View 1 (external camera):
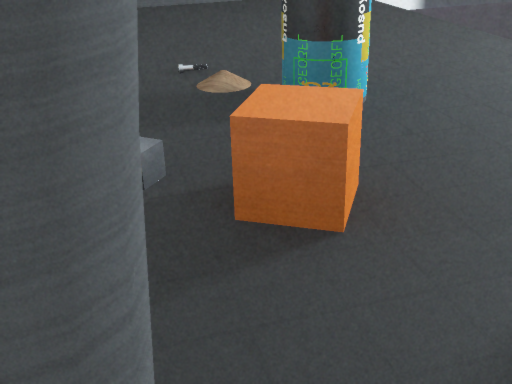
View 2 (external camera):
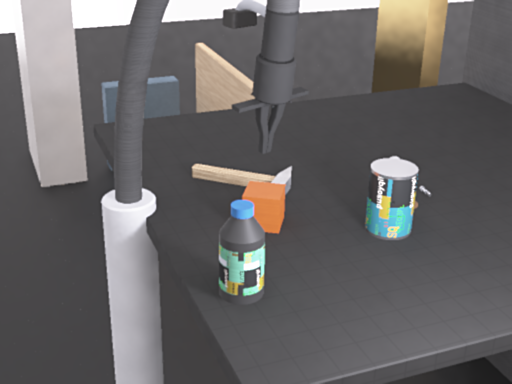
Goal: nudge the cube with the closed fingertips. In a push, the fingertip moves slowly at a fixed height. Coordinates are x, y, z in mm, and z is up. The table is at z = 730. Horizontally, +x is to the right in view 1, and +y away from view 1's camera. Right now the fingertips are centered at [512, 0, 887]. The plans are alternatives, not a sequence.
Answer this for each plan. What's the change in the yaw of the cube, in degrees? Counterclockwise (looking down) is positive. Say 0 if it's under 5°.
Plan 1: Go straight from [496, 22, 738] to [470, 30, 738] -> 19
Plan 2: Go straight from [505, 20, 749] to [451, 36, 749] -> 38
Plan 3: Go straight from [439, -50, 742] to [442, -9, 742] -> 0
